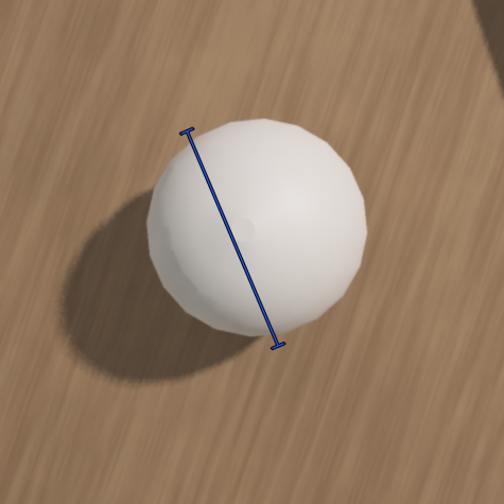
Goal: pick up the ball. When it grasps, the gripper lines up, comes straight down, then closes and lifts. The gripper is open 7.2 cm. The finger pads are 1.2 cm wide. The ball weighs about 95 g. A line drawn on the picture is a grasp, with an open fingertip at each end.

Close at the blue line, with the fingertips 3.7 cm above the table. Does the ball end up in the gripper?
Yes
